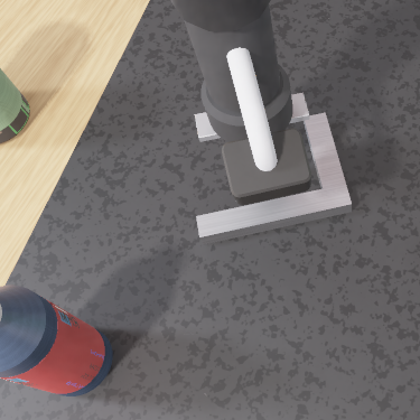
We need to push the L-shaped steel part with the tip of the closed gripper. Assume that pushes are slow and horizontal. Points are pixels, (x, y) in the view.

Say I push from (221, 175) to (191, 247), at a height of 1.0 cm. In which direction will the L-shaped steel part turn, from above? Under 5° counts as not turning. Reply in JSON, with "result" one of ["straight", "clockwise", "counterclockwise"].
{"result": "counterclockwise"}
